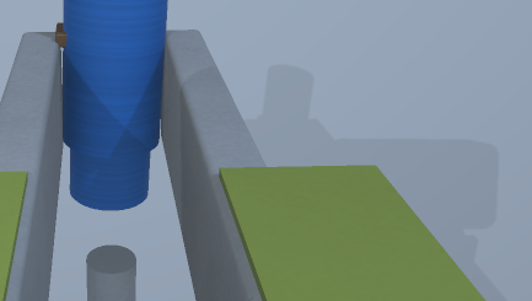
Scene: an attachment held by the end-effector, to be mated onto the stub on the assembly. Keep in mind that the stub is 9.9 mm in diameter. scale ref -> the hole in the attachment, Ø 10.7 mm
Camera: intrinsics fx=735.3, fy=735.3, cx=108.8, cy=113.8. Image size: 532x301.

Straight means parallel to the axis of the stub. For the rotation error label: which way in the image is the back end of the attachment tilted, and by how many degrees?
Right, 2°
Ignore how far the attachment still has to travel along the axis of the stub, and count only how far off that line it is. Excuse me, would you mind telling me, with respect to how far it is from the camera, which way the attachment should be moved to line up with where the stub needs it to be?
Nearer the camera
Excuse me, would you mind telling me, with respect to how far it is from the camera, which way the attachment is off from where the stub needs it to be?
Too far from the camera
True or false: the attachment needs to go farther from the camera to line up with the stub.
False
